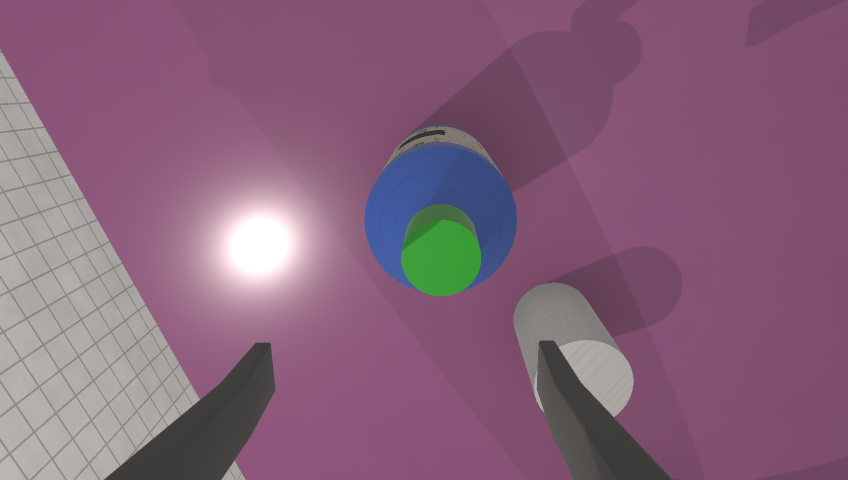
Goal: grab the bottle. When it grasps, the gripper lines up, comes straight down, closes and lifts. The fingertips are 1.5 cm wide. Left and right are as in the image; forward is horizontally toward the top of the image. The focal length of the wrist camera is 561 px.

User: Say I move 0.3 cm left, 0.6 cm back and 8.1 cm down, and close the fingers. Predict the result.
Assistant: It slips out as the fingers close.
